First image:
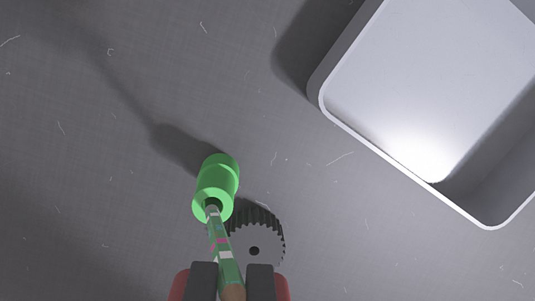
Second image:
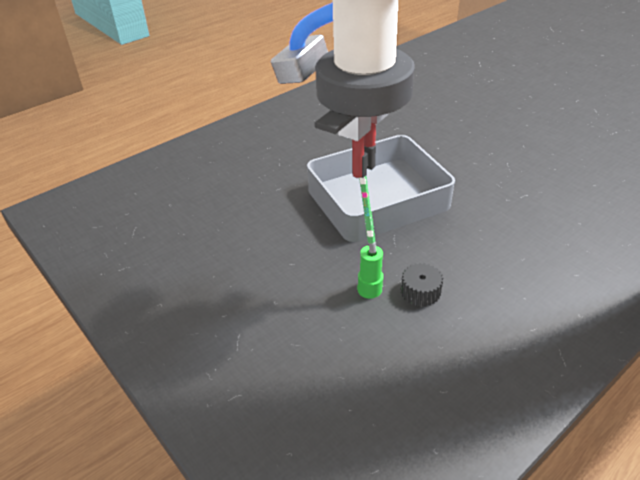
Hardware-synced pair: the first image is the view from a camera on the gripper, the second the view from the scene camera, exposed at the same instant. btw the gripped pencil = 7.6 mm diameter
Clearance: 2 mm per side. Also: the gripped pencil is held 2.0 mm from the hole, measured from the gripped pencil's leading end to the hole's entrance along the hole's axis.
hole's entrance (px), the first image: (212, 206)
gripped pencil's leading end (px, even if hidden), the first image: (211, 210)
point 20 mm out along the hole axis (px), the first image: (208, 224)
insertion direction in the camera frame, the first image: [-0.05, -0.29, 0.96]
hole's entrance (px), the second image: (371, 252)
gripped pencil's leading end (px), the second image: (372, 251)
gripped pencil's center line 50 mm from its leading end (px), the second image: (367, 208)
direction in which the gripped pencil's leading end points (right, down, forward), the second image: [0.16, 0.89, 0.44]
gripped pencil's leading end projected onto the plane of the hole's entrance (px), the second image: (372, 253)
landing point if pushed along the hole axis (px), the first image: (212, 209)
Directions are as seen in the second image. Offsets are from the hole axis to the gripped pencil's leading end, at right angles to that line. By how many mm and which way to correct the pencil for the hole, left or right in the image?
1.4 mm left
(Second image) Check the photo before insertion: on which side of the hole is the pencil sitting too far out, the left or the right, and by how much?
The right, 1.4 mm
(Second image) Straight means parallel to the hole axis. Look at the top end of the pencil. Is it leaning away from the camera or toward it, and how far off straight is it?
Away from the camera, 15 degrees
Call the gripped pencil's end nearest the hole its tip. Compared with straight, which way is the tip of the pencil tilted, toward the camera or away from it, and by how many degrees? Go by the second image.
Toward the camera, 15°
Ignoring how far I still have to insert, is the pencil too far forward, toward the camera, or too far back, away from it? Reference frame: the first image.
It's too far back.
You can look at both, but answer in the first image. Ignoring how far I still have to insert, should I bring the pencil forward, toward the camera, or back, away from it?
I should bring it forward.
